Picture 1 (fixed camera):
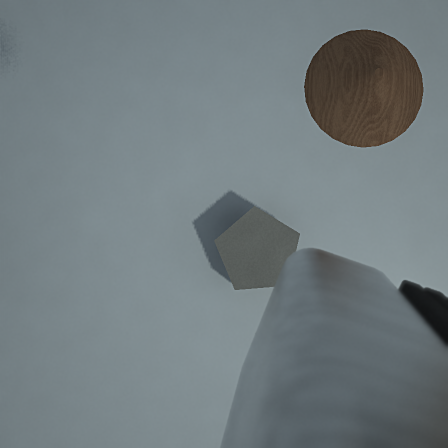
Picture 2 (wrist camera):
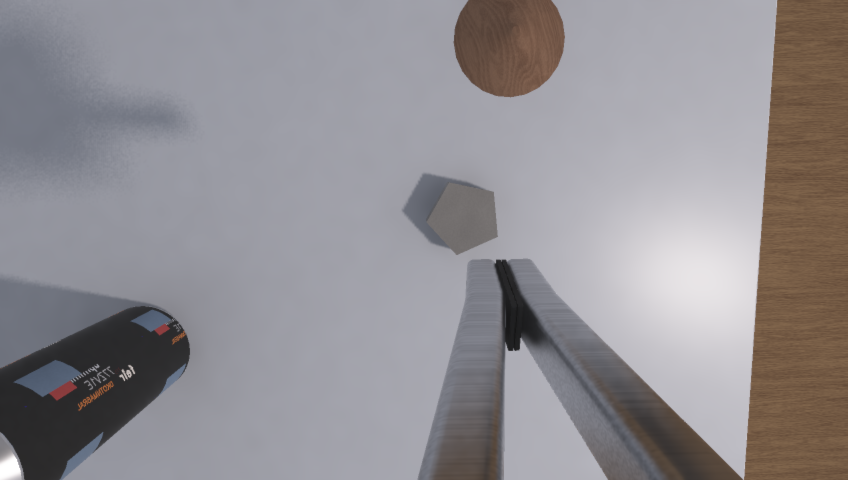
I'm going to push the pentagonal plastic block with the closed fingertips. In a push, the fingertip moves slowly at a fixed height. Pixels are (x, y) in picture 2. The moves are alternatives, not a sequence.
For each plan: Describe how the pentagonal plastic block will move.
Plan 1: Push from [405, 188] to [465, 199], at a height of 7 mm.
It slides, and turns clockwise by about 25° (seen from above).
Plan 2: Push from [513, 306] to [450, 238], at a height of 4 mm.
It slides, and turns clockwise by about 30° (seen from above).
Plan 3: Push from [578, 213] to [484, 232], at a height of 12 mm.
It slides, and turns clockwise by about 25° (seen from above).
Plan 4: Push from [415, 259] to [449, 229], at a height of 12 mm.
It slides along with almost no turn.
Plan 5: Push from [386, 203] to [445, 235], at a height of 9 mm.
It slides, and turns counterclockwise by about 40° (seen from above).
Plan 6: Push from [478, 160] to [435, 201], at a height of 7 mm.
It slides, and turns counterclockwise by about 30° (seen from above).
